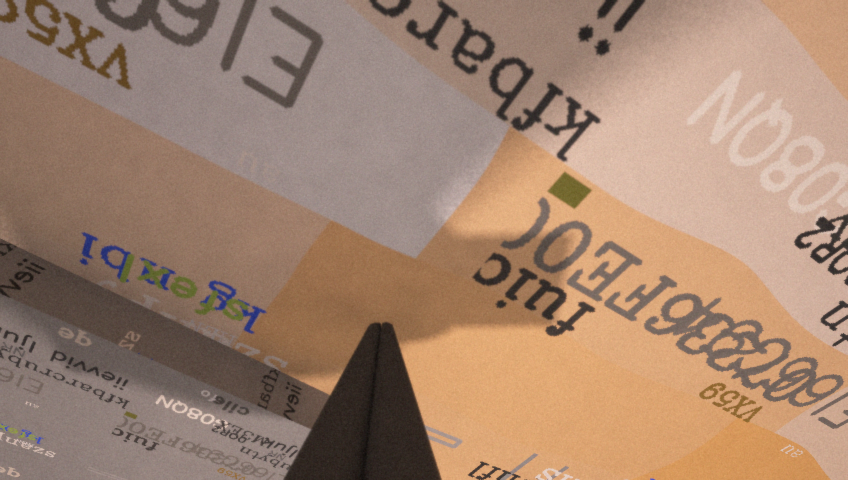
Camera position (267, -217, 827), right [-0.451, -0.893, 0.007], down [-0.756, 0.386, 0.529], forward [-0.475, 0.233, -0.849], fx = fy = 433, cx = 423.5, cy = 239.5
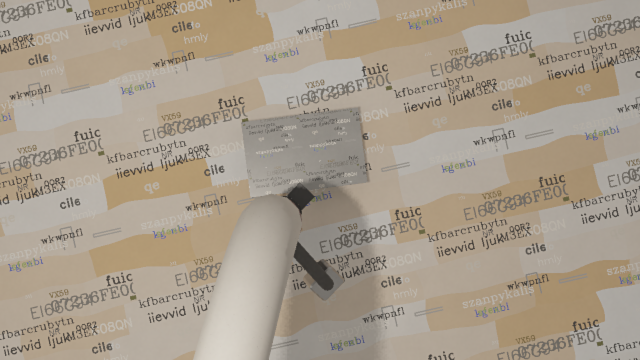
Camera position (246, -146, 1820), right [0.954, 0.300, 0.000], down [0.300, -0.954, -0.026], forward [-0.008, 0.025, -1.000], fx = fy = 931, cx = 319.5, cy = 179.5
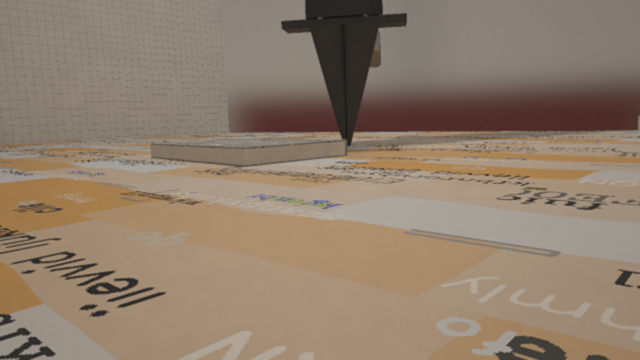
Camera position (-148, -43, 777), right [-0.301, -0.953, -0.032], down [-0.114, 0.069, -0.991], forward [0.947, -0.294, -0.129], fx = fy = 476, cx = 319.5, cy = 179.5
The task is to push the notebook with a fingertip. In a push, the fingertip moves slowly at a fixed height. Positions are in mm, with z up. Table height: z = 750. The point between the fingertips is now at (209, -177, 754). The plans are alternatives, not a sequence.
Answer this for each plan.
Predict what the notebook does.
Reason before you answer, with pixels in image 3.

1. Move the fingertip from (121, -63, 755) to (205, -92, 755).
Center of mass: (243, 149)
Path: (210, 162) to (240, 151)
Looking along the push, its line passes 1 mm left of the center of mass.
The fingertip meets that side 47° from head-on, so it slides along it, and the force ends up right of the center of mass.
That turns it counterclockwise.
Answer: It slides, and turns counterclockwise by about 15° (seen from above).

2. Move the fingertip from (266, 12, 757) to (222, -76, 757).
Center of mass: (243, 149)
Path: (99, 150) to (216, 147)
The line of the push goes through the center of mass.
The fingertip meets that side 52° from head-on, so it slides along it, and the force ends up left of the center of mass.
That turns it clockwise.
Answer: It slides, and turns clockwise by about 15° (seen from above).

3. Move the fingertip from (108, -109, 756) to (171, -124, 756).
Center of mass: (243, 149)
Path: (296, 157) to (293, 149)
Looking along the push, its line passes 37 mm right of the center of mass.
Pushing on the right turns it counterclockwise.
Answer: It slides, and turns counterclockwise by about 10° (seen from above).

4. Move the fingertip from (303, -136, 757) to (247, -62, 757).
Center of mass: (243, 149)
Path: (271, 141) to (195, 147)
Looking along the push, its line passes 48 mm right of the center of mass.
Pushing on the right turns it counterclockwise.
Answer: It slides, and turns counterclockwise by about 35° (seen from above).

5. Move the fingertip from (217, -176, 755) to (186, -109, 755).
Center of mass: (243, 149)
Path: (342, 144) to (268, 151)
Looking along the push, its line passes 29 mm left of the center of mass.
Pushing on the left turns it clockwise.
Answer: It slides, and turns clockwise by about 25° (seen from above).

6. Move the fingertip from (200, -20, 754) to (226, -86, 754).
Center of mass: (243, 149)
Path: (137, 158) to (229, 151)
Looking along the push, its line passes 17 mm left of the center of mass.
Pushing on the left turns it clockwise.
Answer: It slides, and turns clockwise by about 20° (seen from above).
